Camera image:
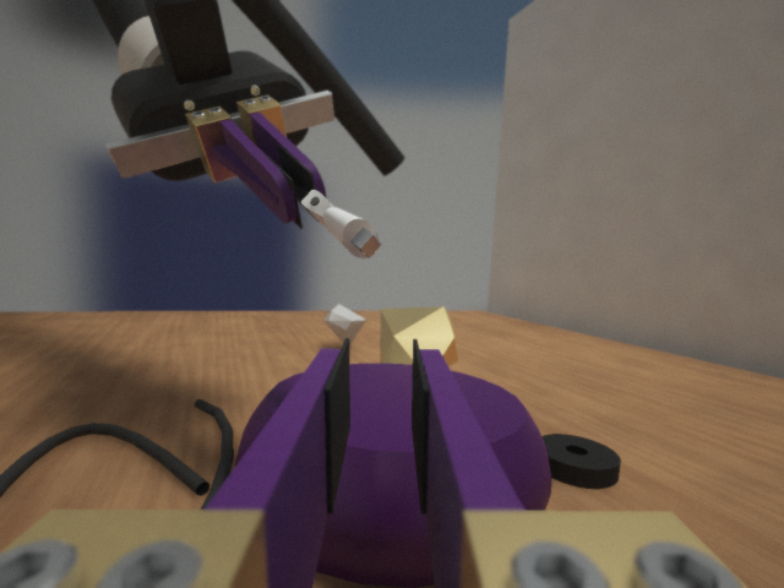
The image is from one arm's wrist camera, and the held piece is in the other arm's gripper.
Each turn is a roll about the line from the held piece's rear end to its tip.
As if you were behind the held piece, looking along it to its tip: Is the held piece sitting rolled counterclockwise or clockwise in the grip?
Clockwise

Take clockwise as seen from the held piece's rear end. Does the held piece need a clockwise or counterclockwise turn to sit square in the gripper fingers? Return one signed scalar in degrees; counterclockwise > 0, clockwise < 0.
29
